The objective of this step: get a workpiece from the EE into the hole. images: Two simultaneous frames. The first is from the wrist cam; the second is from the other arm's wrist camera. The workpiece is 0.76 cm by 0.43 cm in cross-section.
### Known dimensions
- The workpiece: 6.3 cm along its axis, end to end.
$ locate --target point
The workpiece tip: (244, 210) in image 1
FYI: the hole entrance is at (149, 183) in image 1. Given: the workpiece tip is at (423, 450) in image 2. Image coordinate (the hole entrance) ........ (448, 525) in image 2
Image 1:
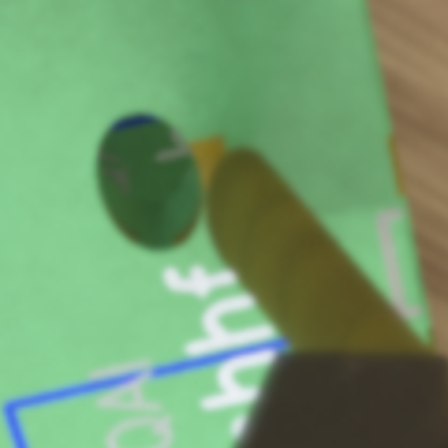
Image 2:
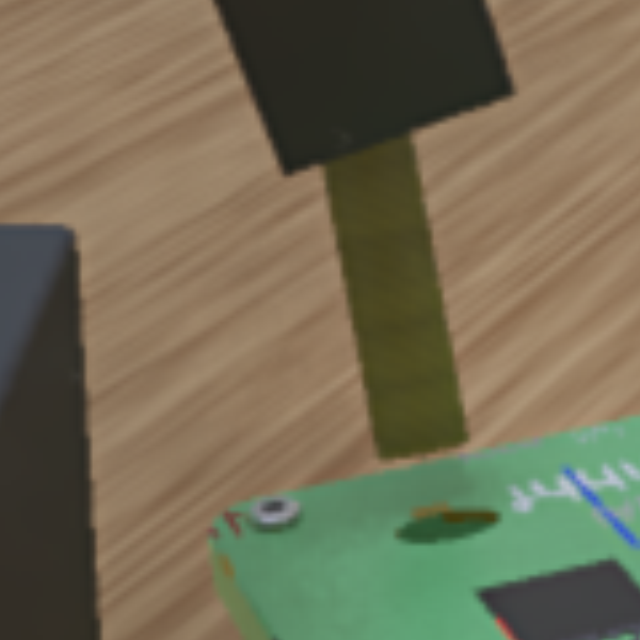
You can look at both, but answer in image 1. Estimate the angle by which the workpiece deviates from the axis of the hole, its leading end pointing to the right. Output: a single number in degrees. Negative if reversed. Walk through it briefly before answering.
Leading end at (244, 210)
10 mm back along its center line: (319, 301)
If it were straight, that would be at (269, 319)
The difference has a component of 52.7 px to the right
At about 20.63 px/mm, that's 52.7 / 20.63 = 2.6 mm
Its rear end leans asin(2.6 / 10) = 15° that way, so its leading end points to the left
=> -15
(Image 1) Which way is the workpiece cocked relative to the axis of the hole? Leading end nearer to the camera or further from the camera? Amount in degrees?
further, 2 deg
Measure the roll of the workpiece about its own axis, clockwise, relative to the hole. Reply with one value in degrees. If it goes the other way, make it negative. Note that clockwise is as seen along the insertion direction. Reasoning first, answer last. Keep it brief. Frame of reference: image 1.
Across its leading end, its midline runs from (204, 222) to (282, 198)
Matched to the hole, that would run from (205, 224) to (282, 195)
So it's rolled about 5° clockwise
=> +5
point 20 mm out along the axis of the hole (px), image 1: (190, 406)
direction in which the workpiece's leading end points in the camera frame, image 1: [-0.47, -0.53, 0.71]
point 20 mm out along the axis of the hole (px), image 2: (425, 291)
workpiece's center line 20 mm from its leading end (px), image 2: (377, 205)
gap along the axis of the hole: 4.8 mm
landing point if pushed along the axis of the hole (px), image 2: (429, 504)
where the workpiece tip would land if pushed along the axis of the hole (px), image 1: (233, 162)
